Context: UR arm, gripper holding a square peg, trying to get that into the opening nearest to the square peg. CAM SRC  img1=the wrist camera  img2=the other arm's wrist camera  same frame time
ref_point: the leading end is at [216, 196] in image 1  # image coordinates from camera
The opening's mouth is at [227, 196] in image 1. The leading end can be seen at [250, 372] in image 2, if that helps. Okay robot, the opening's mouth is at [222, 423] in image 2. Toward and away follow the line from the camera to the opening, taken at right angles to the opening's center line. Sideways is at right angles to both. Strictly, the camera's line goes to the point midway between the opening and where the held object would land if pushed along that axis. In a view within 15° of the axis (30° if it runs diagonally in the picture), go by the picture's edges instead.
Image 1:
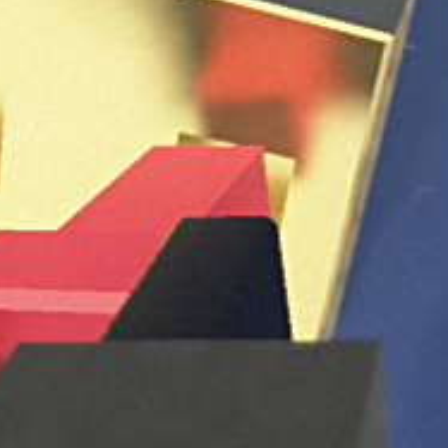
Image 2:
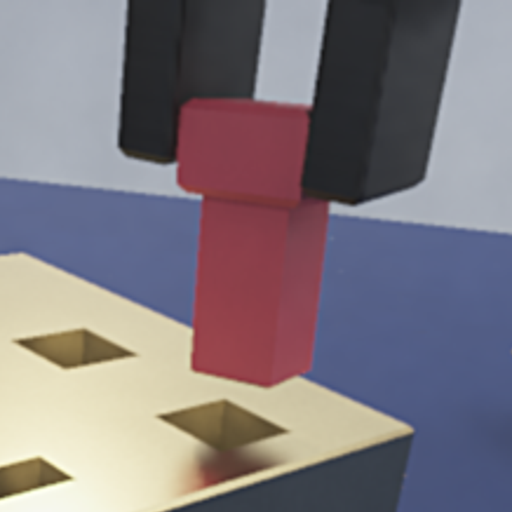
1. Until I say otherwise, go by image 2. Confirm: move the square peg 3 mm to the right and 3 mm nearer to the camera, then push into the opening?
No. That move goes the wrong way. Tilt the square peg's rear end 2 degrees to the right and 5 degrees nearer to the camera, pivoting on its leading end. Roll it 17 degrees clockwise, as seen from its rear end. Shift the square peg 3 mm to the left and 3 mm nearer to the camera. Then slide it straight in.
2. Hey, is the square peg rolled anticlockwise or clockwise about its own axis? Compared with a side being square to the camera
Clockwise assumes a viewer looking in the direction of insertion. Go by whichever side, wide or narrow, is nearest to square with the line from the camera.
Clockwise
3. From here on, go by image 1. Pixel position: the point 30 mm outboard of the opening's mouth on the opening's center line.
[119, 377]
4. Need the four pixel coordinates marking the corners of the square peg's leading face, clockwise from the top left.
[159, 147], [261, 148], [272, 244], [173, 241]
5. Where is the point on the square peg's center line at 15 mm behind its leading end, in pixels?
[151, 271]
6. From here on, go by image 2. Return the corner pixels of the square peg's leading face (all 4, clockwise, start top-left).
[193, 372], [234, 356], [306, 372], [268, 389]
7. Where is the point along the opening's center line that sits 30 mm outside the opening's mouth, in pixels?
[253, 186]
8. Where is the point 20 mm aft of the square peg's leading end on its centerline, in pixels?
[265, 212]
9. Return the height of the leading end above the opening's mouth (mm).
7
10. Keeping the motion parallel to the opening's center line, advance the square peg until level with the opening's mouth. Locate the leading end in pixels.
[244, 418]
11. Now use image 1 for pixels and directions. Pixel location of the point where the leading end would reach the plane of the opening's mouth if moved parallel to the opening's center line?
[234, 167]
